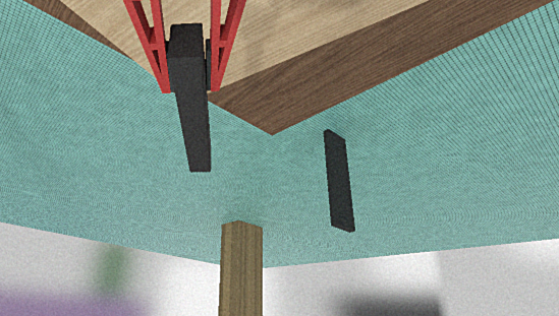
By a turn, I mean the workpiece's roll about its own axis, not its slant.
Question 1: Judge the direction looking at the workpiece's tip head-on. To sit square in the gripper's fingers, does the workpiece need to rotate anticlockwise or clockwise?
Clockwise
